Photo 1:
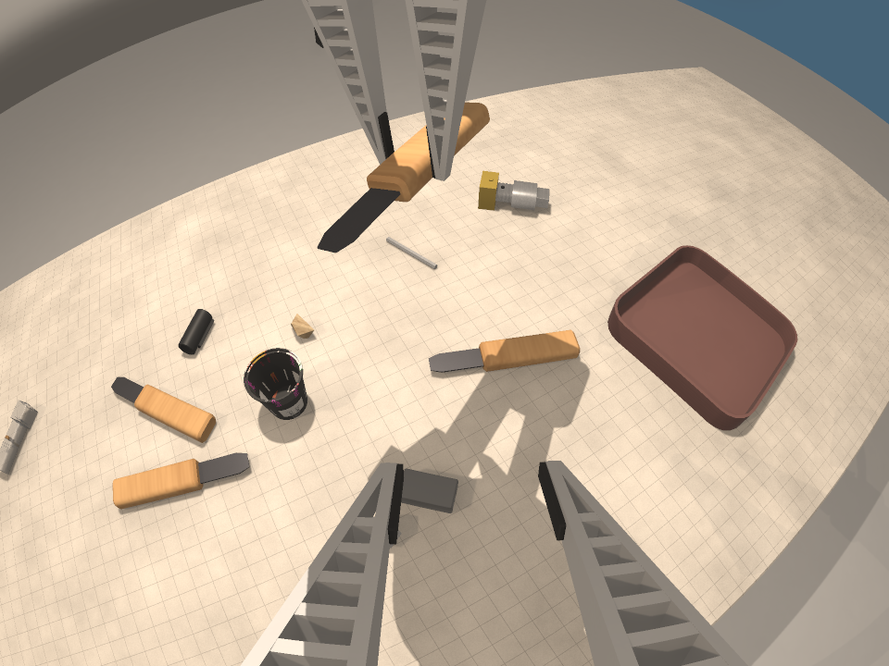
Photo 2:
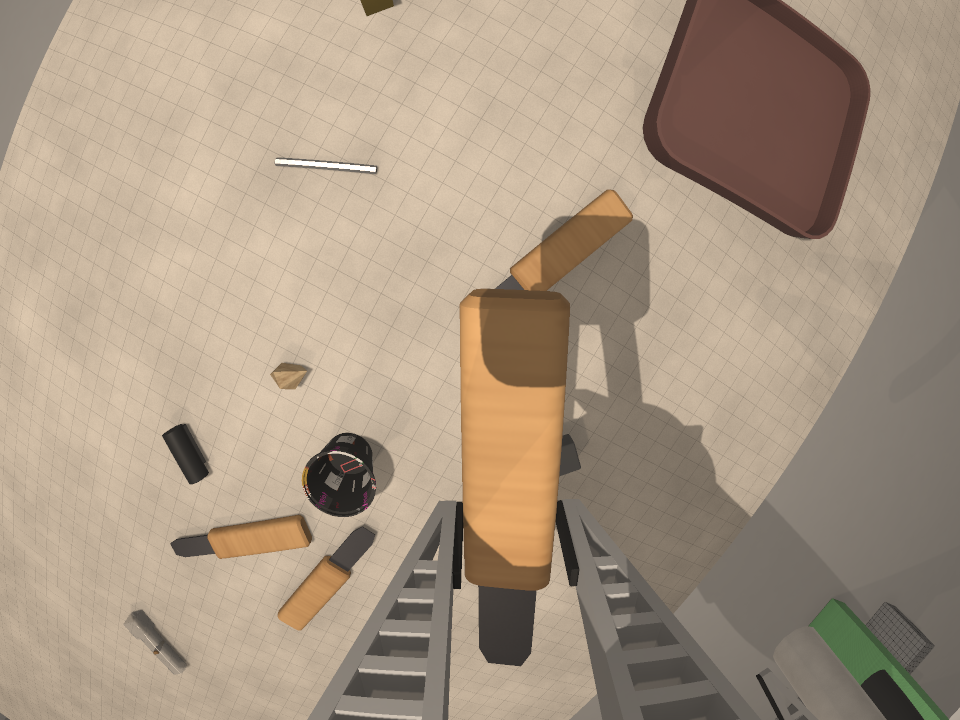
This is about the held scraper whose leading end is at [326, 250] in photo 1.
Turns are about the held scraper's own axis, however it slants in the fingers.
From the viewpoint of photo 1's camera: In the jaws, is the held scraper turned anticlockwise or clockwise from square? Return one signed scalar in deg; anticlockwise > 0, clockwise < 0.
10
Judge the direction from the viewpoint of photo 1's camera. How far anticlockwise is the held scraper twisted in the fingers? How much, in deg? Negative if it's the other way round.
10
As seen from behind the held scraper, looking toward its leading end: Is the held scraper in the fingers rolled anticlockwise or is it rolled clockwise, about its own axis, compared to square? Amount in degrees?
Clockwise, 10°
